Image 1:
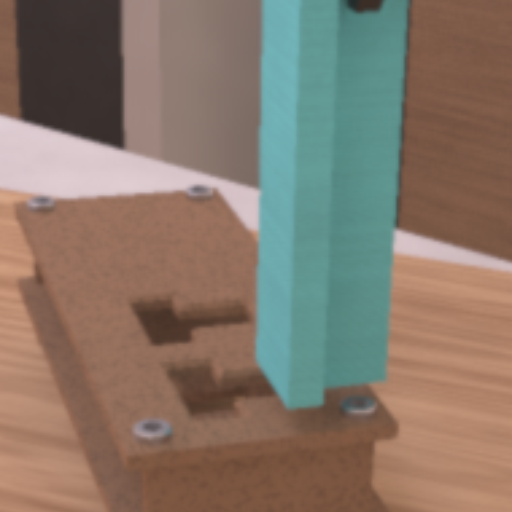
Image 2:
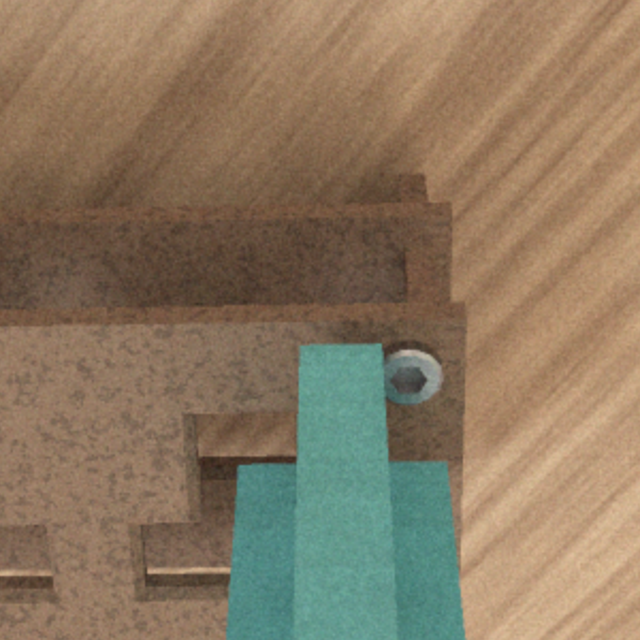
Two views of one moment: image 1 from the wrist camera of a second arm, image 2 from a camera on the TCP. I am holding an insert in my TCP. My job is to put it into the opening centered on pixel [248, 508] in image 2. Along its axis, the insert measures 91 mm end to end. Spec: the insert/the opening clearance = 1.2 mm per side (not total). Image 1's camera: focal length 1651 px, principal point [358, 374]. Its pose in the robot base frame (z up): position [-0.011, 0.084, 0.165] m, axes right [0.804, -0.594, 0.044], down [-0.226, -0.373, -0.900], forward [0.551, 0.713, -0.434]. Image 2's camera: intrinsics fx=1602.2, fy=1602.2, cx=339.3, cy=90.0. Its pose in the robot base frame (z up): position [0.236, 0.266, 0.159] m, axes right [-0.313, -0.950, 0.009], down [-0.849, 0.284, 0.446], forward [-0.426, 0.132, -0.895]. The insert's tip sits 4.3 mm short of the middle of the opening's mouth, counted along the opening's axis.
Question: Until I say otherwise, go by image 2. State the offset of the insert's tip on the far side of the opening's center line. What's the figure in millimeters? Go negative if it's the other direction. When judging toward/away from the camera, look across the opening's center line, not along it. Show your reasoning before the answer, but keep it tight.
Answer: Image 2: tip at [342, 431], opening at [248, 508]
Image 1: tip at [325, 378], opening at [240, 384]
Let g be the gap along the axis, d the offset away from image 2's camera, and s the offset to the right in image 2
s ≈ 8.9 mm
In image 2 it looks -7.4 mm out along the axis: 0.66 g + 0.75 d - 0.03 s = -7.4
In image 1 it looks 1.3 mm out along the axis: 0.9 g - 0.1 d - 0.43 s = 1.3
Solving: g = 4.2 mm, d = -13.2 mm
Final answer: -13.2
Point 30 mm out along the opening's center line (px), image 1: [243, 228]
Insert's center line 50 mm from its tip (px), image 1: [336, 103]
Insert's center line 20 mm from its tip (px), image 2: [344, 585]
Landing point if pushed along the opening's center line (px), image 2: [341, 403]
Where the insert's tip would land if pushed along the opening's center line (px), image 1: [325, 399]
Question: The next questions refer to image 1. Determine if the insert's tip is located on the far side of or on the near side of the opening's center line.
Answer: Near side
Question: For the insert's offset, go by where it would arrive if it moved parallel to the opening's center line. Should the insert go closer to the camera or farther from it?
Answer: Farther
